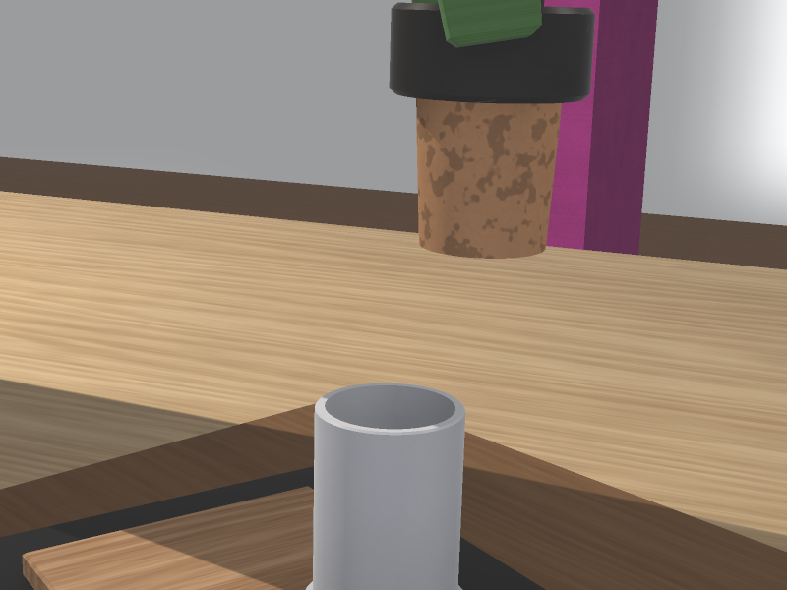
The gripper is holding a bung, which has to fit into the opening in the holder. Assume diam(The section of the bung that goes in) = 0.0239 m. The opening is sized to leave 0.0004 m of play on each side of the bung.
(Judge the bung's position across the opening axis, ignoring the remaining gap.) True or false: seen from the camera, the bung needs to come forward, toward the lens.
False
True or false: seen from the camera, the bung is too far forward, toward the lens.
True
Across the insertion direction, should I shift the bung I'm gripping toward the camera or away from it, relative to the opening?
I should shift it away from the camera.
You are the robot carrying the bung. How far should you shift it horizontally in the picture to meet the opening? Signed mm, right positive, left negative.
-15.5 mm
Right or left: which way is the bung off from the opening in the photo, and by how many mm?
Right, 15.5 mm
